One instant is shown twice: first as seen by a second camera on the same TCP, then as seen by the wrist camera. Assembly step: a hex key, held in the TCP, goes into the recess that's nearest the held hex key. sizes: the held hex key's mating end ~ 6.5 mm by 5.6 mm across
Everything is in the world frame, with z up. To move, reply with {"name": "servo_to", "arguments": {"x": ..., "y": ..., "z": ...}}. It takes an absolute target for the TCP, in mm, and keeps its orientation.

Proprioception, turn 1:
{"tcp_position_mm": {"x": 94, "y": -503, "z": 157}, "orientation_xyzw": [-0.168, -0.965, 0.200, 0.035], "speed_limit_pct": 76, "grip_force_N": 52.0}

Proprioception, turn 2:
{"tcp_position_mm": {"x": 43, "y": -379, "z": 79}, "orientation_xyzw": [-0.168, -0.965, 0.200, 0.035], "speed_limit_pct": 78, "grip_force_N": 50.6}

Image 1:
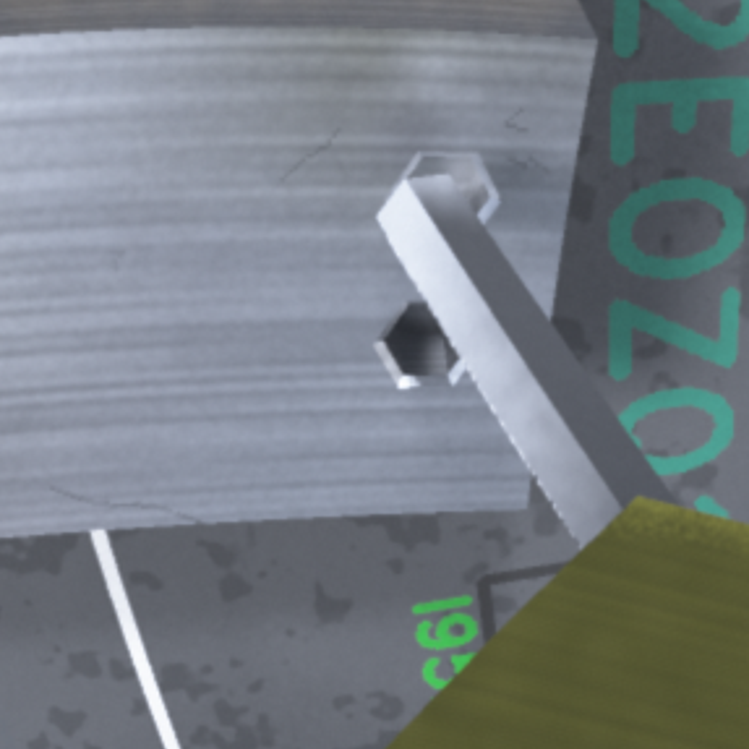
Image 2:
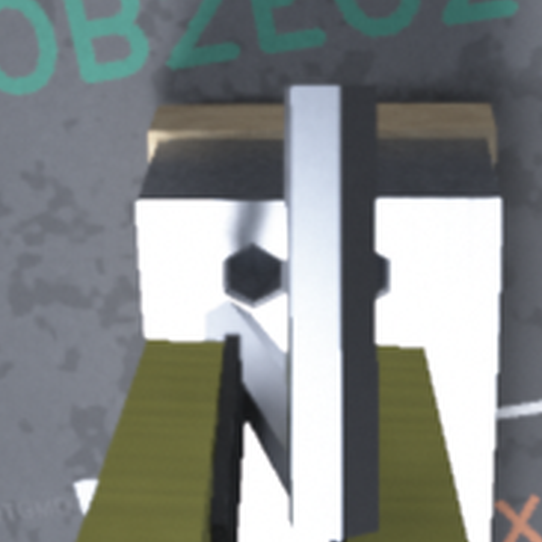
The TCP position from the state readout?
{"x": 43, "y": -379, "z": 79}
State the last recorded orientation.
[-0.168, -0.965, 0.200, 0.035]
